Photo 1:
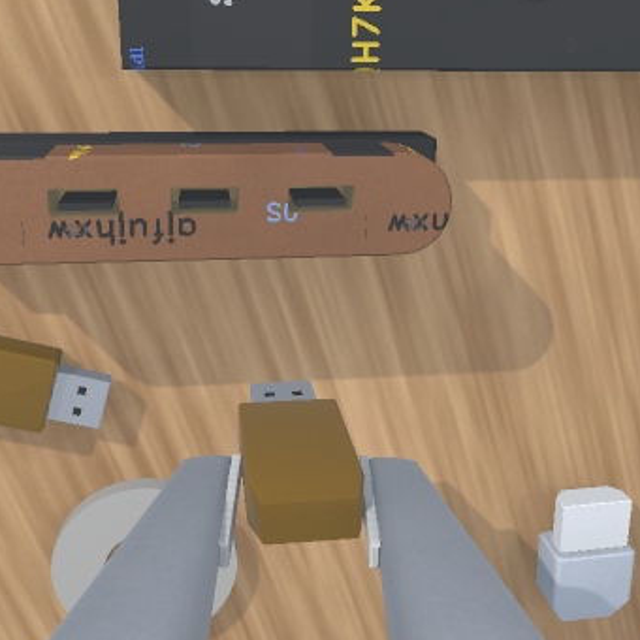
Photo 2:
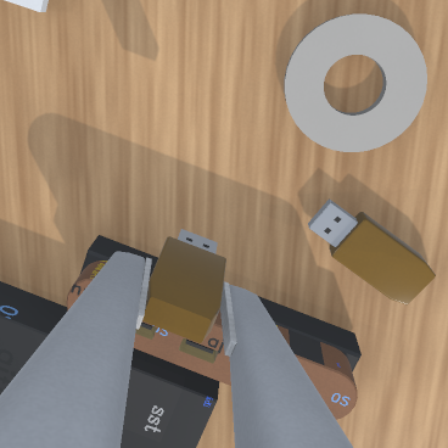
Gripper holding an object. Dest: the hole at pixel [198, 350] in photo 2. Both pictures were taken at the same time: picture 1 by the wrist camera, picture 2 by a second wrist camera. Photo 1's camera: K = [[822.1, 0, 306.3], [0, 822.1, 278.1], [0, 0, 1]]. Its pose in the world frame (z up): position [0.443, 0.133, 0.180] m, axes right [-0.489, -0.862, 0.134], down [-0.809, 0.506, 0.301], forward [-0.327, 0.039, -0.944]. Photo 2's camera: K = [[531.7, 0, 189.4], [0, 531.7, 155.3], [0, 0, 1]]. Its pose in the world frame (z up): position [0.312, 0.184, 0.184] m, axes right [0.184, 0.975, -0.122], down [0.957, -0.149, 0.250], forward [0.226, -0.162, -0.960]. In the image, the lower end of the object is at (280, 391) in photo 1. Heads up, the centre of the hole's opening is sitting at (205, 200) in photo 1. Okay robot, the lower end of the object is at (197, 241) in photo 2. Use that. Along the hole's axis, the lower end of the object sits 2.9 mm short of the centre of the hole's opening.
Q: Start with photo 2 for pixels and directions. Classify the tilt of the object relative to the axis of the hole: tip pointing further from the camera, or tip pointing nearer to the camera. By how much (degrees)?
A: 0 deg
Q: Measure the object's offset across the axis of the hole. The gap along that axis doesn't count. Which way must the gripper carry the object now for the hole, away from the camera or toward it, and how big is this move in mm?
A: Away from the camera, 39.8 mm.
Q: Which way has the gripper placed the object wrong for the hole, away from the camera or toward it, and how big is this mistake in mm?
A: Toward the camera, 39.8 mm.
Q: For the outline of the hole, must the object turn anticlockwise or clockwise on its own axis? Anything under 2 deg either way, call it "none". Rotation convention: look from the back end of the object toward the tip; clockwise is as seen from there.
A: none
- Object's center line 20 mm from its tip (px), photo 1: (292, 440)
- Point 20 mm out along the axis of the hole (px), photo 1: (207, 226)
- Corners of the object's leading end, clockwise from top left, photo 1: (249, 382), (310, 380), (310, 400), (250, 403)
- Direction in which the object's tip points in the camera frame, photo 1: [-0.13, -0.30, 0.94]
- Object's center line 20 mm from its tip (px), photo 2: (189, 271)
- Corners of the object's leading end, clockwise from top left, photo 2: (181, 228), (217, 242), (212, 254), (176, 240)
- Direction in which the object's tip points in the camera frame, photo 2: [0.12, -0.25, 0.96]
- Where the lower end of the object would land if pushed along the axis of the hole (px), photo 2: (198, 237)
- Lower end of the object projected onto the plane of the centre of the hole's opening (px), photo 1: (278, 385)
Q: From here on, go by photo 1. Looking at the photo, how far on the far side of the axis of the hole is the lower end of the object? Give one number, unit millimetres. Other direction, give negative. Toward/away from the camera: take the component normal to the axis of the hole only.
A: +39.9
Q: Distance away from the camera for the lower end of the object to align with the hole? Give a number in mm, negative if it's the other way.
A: -39.9
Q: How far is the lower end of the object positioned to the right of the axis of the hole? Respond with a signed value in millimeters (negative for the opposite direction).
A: +7.3
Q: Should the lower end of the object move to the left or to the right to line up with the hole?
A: Left
